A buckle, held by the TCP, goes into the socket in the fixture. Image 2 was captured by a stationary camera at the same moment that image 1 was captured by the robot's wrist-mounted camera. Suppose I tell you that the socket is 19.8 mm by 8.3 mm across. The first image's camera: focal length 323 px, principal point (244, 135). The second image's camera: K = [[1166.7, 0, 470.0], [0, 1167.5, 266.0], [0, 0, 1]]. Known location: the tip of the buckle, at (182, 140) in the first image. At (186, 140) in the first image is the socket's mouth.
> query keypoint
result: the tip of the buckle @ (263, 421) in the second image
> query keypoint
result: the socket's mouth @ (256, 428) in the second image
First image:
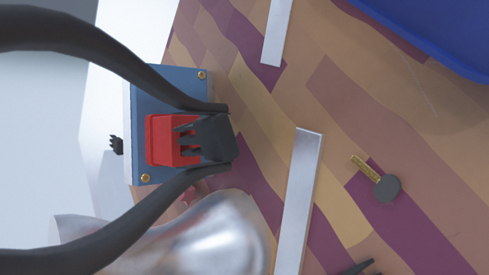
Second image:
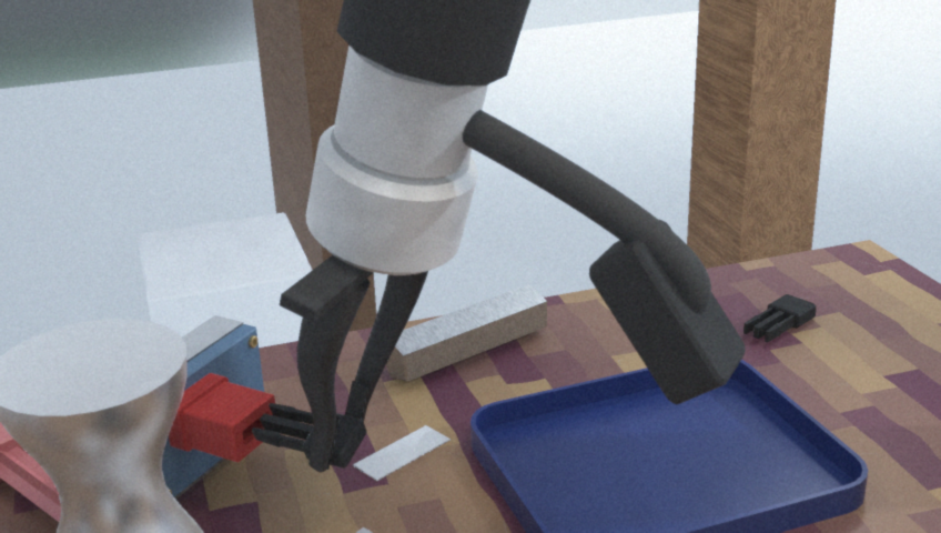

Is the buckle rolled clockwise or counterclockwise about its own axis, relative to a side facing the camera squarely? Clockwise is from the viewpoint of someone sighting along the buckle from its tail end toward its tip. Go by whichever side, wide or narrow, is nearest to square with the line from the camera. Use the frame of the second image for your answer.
clockwise

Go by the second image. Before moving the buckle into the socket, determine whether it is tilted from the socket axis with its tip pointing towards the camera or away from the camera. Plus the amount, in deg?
1.7° towards

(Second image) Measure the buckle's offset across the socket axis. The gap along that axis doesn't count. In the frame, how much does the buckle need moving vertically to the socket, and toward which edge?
3.9 mm, toward the bottom edge

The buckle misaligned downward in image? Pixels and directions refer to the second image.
No

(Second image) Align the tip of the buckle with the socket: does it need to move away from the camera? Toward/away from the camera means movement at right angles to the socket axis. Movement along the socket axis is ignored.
yes

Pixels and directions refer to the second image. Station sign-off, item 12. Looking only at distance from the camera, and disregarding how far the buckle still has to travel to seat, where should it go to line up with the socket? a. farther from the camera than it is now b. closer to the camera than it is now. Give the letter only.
a

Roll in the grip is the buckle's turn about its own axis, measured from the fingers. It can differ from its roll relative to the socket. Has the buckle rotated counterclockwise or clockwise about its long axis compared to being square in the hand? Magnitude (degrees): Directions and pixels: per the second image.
18.5° counterclockwise

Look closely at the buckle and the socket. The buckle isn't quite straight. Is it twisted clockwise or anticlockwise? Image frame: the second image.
anticlockwise

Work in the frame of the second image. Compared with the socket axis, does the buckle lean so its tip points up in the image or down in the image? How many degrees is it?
1.7° down

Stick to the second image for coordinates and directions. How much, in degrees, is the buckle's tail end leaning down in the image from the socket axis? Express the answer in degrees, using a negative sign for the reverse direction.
-1.7
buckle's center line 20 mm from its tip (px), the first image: (198, 139)
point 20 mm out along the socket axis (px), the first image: (202, 141)
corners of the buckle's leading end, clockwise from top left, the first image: (172, 128), (182, 124), (192, 150), (182, 155)
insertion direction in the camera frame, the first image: [-0.60, -0.01, 0.80]
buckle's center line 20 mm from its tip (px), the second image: (299, 430)
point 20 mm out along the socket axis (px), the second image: (291, 438)
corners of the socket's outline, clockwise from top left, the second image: (242, 431), (268, 410), (270, 425), (244, 446)
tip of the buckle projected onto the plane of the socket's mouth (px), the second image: (256, 419)
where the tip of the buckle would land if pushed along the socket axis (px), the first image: (179, 139)

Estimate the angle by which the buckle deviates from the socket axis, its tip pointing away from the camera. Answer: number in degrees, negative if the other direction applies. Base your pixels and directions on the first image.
0.4

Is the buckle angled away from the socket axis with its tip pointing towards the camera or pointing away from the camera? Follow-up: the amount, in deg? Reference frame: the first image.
0.4° away
